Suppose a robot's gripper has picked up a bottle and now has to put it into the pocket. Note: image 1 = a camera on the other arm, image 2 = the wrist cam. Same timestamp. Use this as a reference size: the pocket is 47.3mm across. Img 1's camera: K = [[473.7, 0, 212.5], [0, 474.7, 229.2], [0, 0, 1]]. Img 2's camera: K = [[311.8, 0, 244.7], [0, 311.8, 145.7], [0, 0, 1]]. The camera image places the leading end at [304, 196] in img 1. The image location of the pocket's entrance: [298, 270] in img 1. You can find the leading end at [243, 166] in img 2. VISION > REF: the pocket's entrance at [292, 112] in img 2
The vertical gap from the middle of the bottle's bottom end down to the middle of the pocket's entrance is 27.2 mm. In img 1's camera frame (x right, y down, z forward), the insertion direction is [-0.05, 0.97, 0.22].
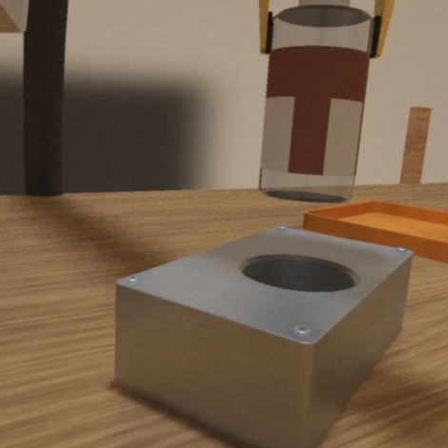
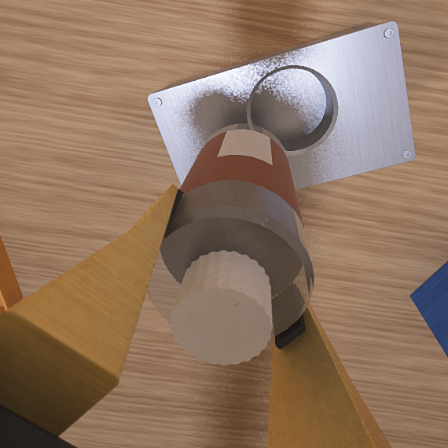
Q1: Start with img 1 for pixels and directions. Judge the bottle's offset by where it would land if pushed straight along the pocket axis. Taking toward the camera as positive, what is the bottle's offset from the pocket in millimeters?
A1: -34.3 mm

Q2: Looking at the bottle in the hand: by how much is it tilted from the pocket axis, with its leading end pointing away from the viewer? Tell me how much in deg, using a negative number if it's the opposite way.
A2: -1

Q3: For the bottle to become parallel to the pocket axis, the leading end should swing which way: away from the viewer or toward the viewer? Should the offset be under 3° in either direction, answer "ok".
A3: ok
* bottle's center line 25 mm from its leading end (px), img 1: [309, 143]
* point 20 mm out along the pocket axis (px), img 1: [302, 225]
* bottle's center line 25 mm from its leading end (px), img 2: [240, 188]
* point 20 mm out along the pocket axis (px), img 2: [296, 120]
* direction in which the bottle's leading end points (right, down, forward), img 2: [0.05, -0.32, 0.95]
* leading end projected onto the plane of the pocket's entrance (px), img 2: [244, 148]
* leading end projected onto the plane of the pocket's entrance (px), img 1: [299, 250]
